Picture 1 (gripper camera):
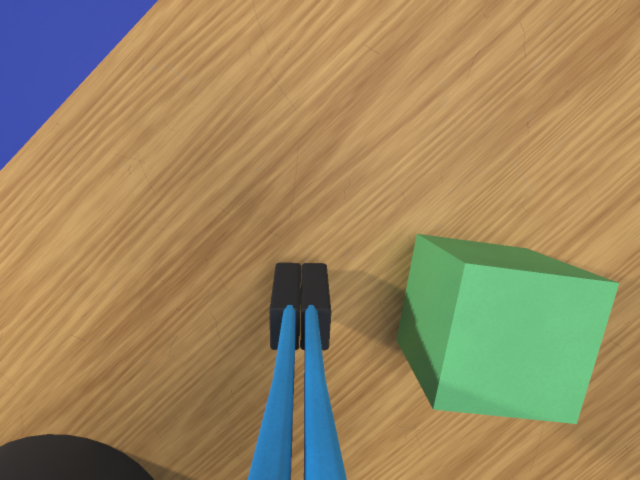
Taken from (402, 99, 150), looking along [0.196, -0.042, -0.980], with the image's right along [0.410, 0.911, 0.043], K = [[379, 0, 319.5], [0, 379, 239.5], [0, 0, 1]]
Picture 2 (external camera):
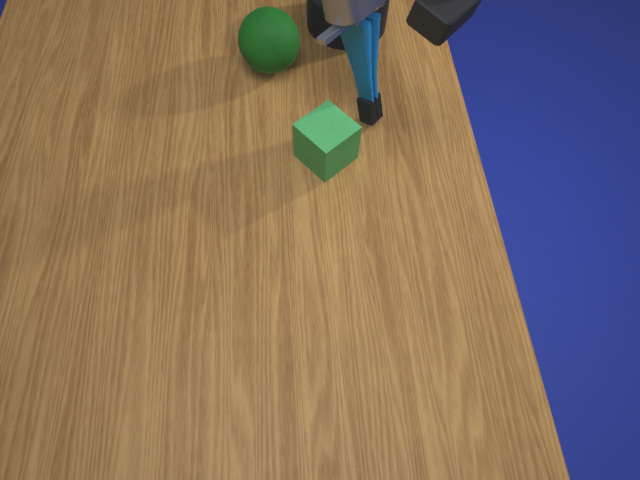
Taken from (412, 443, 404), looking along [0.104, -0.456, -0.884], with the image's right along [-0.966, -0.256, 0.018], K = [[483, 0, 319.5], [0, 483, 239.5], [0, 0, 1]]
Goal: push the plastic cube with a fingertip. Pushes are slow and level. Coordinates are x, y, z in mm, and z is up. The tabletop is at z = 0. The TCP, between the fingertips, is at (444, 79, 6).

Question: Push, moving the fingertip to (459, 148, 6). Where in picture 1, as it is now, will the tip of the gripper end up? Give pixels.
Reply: (473, 245)

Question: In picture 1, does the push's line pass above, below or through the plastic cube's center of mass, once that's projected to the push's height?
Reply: Above it

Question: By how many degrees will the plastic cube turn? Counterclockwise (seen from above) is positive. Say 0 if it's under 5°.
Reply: -22

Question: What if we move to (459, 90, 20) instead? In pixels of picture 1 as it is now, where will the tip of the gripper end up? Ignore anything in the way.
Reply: (344, 318)

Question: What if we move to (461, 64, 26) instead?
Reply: (282, 358)
